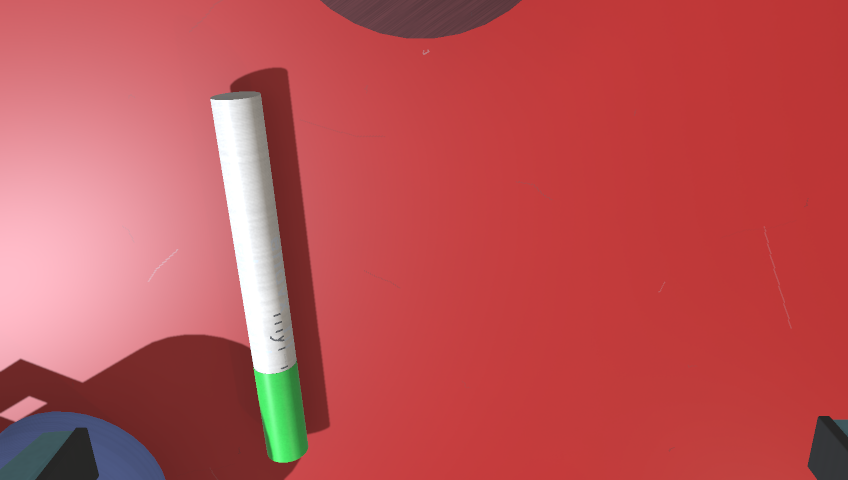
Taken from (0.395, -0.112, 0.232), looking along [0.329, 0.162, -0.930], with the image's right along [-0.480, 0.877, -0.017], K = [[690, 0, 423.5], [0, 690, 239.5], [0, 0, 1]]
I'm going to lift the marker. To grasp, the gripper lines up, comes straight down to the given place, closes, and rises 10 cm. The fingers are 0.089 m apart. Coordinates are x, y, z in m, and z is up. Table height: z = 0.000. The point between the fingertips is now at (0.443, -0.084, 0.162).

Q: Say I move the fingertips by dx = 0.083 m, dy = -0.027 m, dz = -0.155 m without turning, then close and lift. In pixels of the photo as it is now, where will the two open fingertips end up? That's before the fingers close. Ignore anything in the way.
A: (147, 306) and (387, 302)

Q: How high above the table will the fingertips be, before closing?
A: 0.007 m

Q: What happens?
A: It's held firmly, and lifts cleanly.

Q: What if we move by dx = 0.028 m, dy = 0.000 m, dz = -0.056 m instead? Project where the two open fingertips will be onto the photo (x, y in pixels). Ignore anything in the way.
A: (173, 372) and (589, 365)
